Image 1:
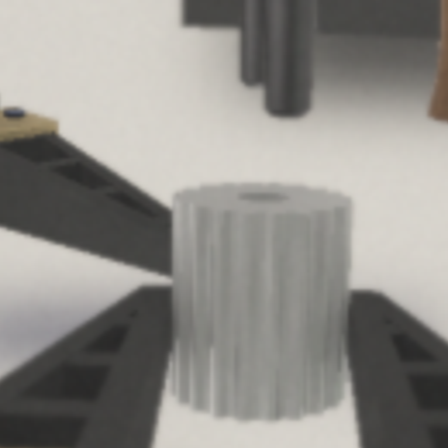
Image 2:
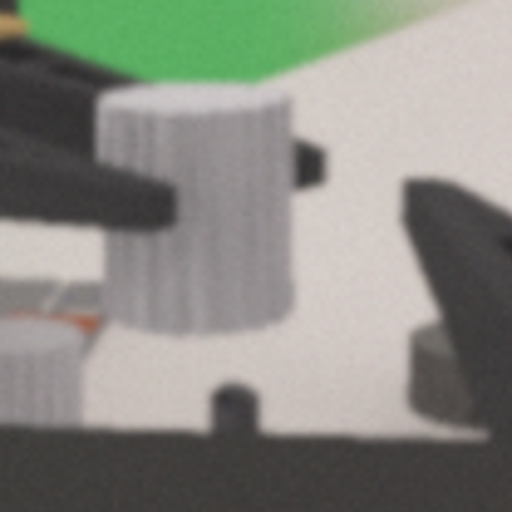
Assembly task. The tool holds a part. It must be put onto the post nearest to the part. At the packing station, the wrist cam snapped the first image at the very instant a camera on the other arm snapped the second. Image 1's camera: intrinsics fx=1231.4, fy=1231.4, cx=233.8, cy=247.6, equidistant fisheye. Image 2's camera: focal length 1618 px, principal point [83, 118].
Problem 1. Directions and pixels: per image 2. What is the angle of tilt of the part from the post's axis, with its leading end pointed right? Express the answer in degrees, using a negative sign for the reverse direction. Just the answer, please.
1.1
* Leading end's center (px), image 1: [263, 197]
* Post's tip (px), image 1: [287, 116]
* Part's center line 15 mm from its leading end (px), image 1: [259, 323]
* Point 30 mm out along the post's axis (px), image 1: [279, 363]
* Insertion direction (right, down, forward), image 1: [0.02, -0.97, -0.24]
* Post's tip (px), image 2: [234, 387]
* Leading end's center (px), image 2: [199, 309]
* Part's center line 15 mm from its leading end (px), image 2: [196, 175]
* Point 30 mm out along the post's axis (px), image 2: [234, 120]
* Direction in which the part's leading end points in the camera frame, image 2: [0.03, 0.99, 0.17]
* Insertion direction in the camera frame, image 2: [0.02, 0.98, 0.19]
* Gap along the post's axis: 8.9 mm
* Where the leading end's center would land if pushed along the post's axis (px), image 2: [199, 387]
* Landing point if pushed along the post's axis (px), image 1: [264, 119]
